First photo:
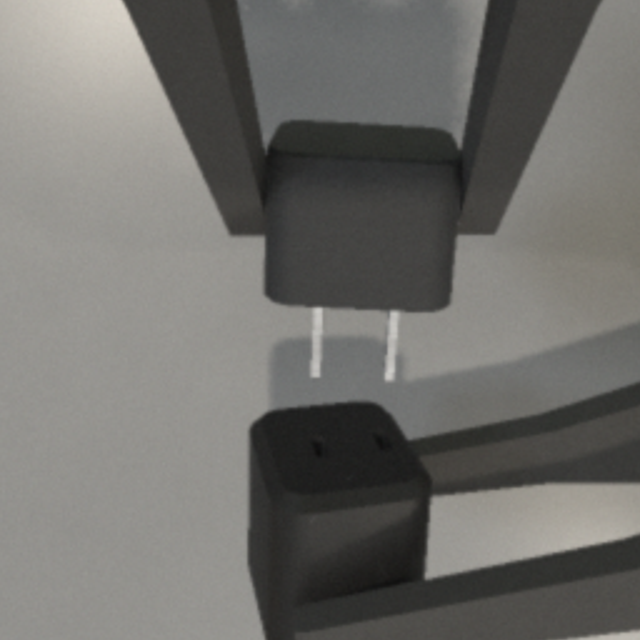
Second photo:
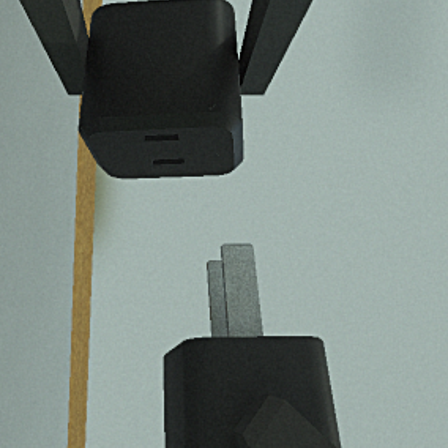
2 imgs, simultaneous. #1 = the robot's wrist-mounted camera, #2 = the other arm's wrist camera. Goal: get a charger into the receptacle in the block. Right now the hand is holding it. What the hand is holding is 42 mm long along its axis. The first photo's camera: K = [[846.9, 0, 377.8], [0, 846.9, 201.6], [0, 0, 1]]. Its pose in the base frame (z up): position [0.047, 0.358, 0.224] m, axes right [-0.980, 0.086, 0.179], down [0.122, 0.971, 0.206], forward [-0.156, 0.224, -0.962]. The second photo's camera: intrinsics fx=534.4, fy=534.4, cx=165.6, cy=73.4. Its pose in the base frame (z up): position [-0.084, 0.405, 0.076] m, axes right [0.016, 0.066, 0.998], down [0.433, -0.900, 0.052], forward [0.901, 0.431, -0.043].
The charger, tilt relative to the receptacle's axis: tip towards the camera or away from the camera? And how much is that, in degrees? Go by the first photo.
away, 2 deg
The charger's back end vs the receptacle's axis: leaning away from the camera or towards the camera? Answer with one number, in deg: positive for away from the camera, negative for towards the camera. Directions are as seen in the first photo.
-2
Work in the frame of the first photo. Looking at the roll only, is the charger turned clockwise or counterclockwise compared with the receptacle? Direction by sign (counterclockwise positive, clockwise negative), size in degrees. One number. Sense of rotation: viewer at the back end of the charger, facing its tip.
-16
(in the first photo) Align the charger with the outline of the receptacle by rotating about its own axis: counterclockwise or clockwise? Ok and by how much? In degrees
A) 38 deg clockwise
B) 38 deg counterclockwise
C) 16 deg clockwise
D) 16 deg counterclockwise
D
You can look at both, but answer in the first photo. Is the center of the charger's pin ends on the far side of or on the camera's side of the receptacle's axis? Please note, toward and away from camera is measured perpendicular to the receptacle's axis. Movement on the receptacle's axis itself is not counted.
camera's side
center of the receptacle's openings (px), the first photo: (351, 442)
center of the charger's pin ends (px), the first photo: (352, 372)
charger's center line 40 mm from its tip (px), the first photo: (365, 151)
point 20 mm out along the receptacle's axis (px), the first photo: (355, 349)
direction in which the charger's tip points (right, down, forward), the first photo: [-0.06, 0.96, 0.29]
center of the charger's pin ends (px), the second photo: (228, 252)
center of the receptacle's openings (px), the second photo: (164, 150)
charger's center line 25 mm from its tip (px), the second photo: (240, 393)
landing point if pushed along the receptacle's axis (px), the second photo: (223, 155)
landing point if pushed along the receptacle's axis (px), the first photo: (347, 482)
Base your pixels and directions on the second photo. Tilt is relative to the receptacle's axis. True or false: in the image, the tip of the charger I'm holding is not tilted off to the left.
False
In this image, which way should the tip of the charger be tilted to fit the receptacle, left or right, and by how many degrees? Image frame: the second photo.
Right, 2 degrees
